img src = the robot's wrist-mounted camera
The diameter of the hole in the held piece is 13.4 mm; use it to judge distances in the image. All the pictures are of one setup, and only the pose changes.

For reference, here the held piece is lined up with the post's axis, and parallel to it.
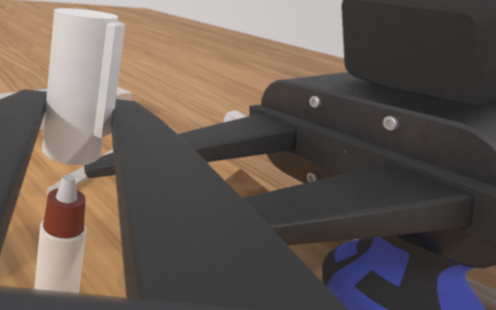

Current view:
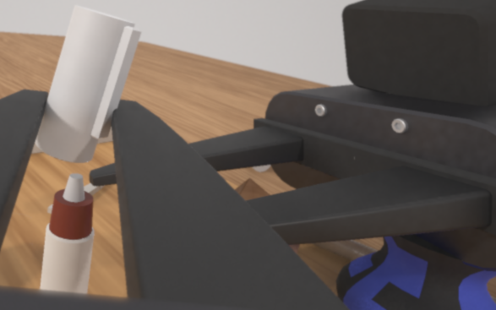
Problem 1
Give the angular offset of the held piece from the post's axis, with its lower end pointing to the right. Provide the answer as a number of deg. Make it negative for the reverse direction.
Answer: -11

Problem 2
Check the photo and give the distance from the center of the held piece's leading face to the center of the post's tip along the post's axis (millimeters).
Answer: 6.7 mm

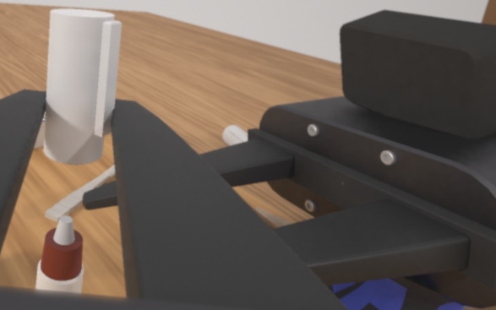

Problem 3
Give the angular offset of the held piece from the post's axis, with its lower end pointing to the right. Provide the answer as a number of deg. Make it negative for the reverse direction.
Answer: 2

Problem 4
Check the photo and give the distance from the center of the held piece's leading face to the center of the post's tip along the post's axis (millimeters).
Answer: 19.9 mm

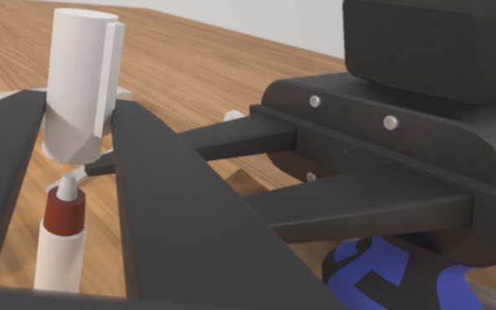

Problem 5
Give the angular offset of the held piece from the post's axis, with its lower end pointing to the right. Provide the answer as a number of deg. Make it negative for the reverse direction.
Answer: 0

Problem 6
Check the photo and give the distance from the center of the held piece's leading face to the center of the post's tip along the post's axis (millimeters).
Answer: 7.4 mm

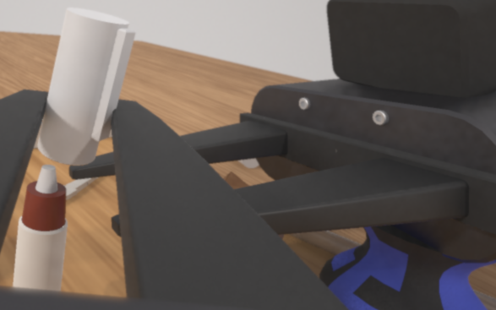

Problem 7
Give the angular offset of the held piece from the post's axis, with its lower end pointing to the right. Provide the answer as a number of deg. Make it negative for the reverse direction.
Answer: -7

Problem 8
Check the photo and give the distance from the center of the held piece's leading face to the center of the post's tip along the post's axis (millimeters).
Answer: 3.9 mm

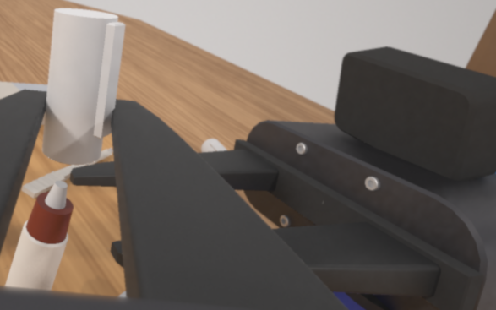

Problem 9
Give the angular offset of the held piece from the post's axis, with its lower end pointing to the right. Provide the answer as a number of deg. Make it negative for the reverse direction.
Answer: 11

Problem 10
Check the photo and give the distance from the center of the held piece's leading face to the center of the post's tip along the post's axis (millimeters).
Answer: 10.4 mm

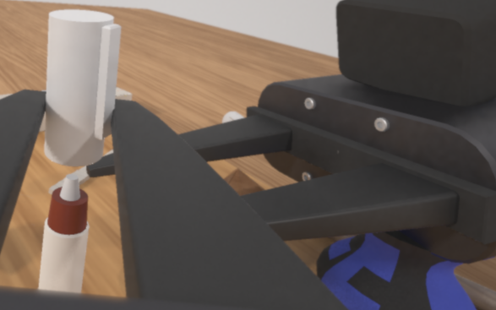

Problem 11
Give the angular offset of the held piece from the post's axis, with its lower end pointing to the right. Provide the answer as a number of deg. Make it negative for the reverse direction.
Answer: 3

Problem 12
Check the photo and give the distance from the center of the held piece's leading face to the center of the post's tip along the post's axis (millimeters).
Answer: 10.1 mm
